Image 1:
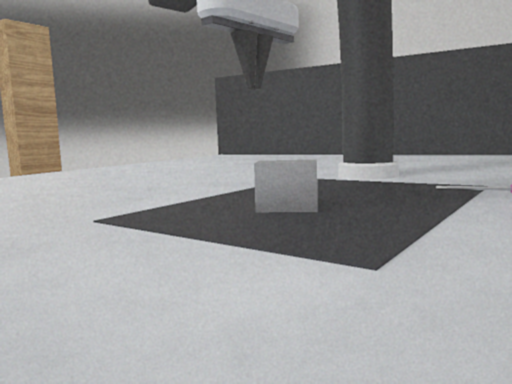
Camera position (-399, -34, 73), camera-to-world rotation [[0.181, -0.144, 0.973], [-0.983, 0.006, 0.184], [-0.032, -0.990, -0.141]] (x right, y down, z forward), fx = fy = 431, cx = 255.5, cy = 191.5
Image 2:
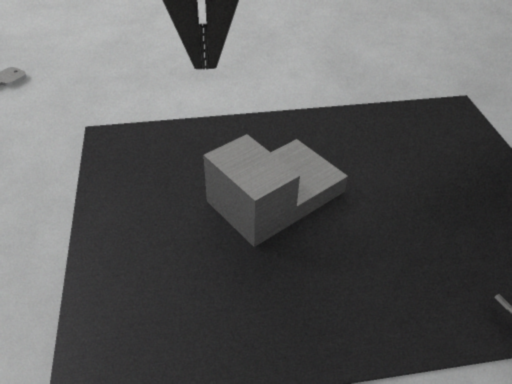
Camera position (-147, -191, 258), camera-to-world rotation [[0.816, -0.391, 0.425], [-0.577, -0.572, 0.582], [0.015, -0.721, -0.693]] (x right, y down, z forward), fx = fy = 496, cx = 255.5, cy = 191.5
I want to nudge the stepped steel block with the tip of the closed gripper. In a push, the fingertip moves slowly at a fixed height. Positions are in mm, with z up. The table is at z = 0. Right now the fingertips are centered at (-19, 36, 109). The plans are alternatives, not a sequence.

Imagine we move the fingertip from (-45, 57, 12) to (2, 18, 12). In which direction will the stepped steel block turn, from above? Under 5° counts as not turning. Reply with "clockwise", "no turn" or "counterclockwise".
no turn

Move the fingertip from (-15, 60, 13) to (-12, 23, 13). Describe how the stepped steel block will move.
It slides, and turns counterclockwise by about 20° (seen from above).

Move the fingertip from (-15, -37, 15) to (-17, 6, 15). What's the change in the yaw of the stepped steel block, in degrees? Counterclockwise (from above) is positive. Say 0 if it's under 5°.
-28

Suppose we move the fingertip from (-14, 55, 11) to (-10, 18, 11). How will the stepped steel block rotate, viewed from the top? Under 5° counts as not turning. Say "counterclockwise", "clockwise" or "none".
counterclockwise

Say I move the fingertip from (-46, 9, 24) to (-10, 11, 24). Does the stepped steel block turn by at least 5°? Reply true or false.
false
